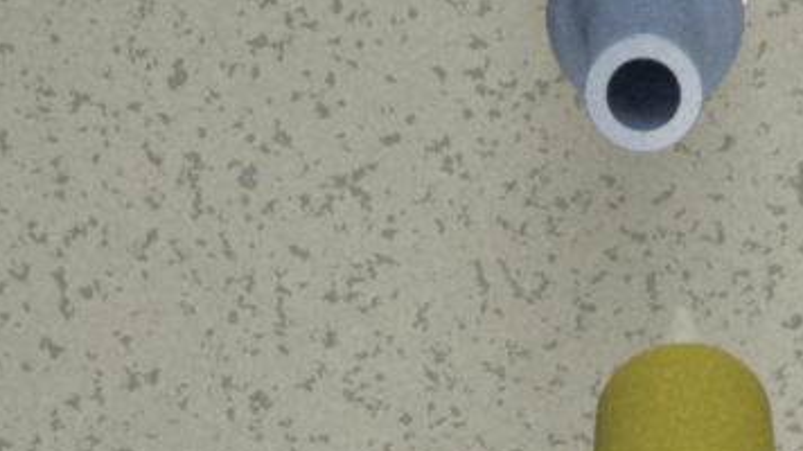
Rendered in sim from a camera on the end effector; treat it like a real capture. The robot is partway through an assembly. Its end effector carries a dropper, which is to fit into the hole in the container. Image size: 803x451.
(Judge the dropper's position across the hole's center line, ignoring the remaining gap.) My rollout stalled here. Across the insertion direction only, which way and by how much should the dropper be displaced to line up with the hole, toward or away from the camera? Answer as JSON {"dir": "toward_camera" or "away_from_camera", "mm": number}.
{"dir": "away_from_camera", "mm": 1.5}

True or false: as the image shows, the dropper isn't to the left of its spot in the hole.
True

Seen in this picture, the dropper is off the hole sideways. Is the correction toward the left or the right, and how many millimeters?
Toward the left, 4.6 mm

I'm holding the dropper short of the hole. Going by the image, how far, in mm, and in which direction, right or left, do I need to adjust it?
4.6 mm, left
